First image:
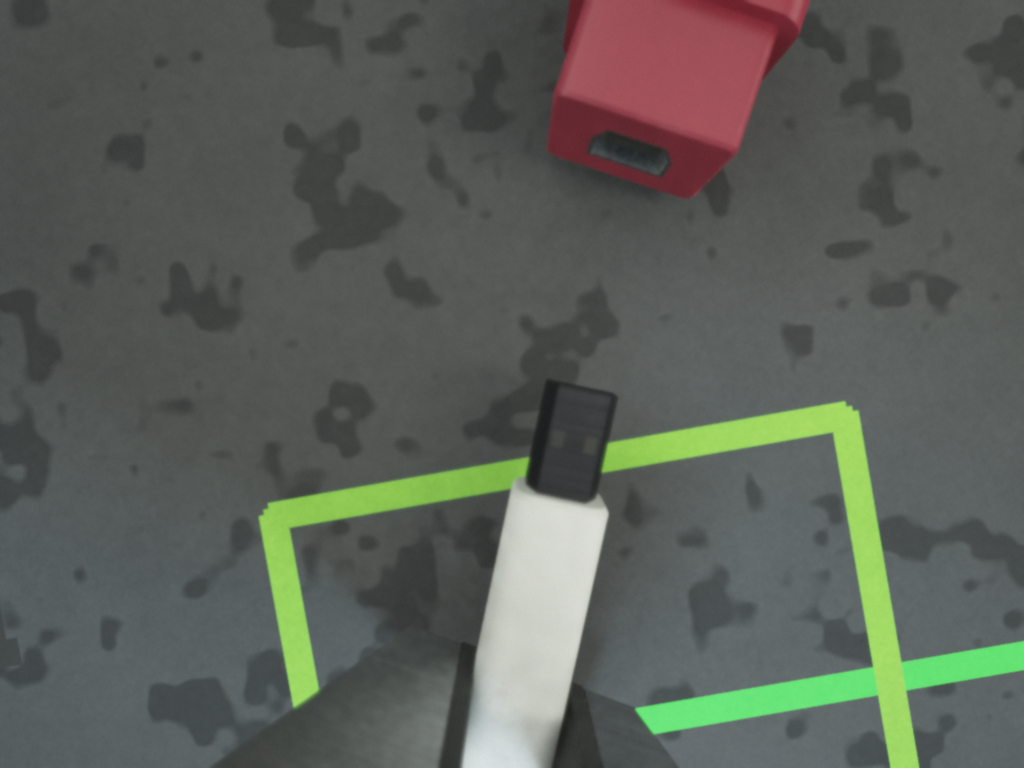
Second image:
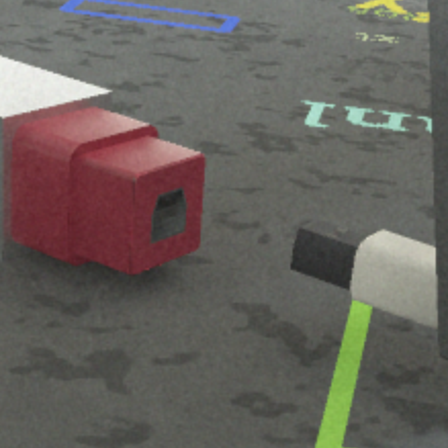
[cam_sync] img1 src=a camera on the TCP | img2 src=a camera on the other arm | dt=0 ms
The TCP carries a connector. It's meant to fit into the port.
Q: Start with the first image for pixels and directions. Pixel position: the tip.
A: (582, 387)

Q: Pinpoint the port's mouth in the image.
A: (630, 152)

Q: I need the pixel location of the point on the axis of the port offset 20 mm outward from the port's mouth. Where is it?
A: (574, 320)

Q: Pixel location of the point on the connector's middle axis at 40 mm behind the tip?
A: (508, 727)

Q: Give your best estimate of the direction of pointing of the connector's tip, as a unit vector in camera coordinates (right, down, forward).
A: [0.21, -0.98, -0.06]

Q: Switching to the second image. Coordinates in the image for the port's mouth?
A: (169, 214)

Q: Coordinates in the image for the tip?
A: (303, 242)

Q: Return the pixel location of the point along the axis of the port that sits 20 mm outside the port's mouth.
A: (259, 246)

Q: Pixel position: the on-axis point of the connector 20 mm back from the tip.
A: (408, 278)

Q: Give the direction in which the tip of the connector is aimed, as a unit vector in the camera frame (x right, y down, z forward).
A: [-0.88, -0.33, 0.35]

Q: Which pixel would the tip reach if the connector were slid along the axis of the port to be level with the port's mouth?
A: (180, 199)

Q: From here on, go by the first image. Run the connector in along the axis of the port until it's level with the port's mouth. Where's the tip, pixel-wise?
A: (659, 155)

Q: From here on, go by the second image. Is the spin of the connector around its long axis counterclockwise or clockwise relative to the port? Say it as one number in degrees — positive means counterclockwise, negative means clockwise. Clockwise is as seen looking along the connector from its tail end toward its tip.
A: 0

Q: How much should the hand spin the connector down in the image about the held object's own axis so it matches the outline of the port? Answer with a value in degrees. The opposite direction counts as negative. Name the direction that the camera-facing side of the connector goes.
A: 0

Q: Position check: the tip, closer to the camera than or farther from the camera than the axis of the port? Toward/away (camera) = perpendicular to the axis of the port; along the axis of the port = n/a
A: farther

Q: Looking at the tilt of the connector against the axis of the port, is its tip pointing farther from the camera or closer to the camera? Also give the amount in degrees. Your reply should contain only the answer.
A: closer, 7°
